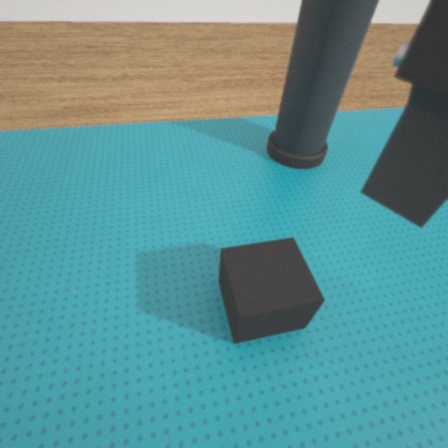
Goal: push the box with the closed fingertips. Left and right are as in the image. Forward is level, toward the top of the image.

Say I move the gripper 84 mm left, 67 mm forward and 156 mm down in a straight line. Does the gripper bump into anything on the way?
No
